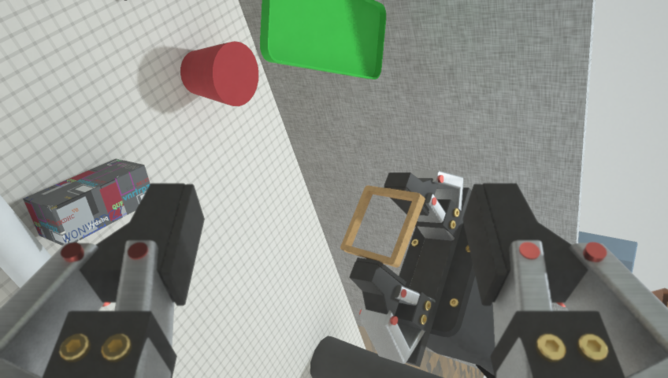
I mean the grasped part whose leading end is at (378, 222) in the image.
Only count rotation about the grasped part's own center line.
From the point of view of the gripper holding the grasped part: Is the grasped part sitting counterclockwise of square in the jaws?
Yes

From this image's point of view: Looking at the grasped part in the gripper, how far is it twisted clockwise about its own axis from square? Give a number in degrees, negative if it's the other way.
7

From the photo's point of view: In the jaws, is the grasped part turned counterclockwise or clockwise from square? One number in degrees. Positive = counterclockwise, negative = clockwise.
-7
